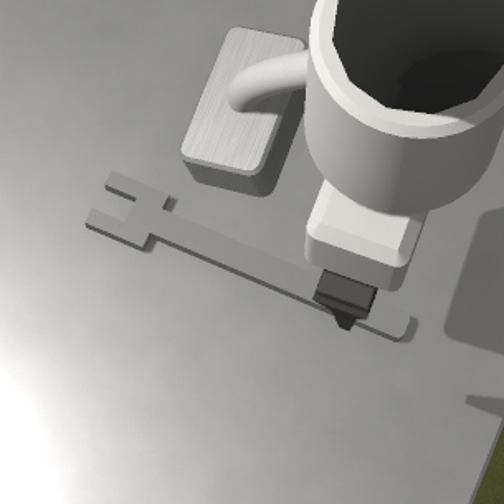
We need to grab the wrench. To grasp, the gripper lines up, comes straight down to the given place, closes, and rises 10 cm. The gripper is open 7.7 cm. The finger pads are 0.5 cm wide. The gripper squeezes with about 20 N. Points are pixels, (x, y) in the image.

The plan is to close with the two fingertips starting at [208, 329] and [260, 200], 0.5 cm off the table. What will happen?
It's held firmly, and lifts cleanly.
